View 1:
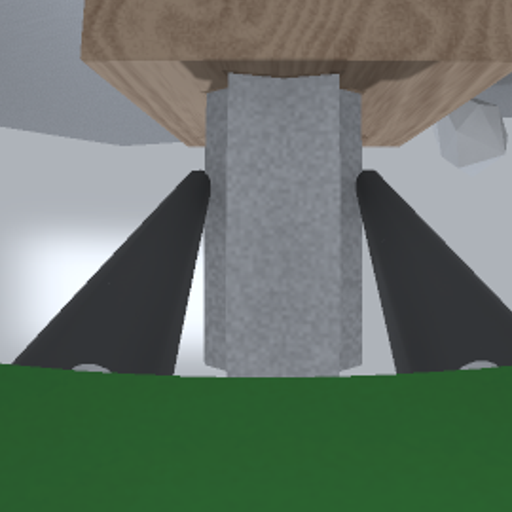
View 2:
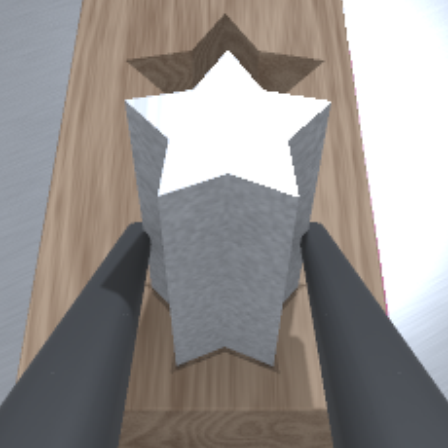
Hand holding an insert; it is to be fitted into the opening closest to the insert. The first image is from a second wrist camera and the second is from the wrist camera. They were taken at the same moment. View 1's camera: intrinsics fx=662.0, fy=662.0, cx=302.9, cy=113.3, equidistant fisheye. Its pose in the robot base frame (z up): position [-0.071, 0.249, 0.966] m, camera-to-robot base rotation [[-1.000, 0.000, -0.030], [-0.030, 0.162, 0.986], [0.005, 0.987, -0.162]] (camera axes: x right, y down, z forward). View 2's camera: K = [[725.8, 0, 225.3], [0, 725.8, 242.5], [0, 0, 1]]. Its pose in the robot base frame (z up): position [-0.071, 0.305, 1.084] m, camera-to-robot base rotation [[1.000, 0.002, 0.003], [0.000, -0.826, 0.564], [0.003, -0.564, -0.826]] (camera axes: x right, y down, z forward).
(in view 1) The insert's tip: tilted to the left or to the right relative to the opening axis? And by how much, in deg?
0°
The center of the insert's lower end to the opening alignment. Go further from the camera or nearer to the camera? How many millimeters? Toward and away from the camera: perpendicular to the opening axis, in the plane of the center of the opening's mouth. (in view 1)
0 mm
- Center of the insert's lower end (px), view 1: (283,88)
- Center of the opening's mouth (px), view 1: (283,87)
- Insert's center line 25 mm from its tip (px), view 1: (283,206)
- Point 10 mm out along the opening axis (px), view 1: (283,134)
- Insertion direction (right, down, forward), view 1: [-0.01, -0.99, 0.16]
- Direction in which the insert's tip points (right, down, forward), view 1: [0.00, -0.99, 0.16]
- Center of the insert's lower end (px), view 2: (224,307)
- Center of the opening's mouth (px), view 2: (224,307)
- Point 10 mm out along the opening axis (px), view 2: (225,285)
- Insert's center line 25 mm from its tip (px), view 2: (225,246)
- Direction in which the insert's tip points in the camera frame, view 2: [-0.01, 0.56, 0.83]
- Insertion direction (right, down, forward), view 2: [0.00, 0.56, 0.83]
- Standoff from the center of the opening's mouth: 0 mm
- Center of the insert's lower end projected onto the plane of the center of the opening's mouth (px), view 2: (224,308)
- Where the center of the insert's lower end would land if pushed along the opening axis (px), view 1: (283,87)
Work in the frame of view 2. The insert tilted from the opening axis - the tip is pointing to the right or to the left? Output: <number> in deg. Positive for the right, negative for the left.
0
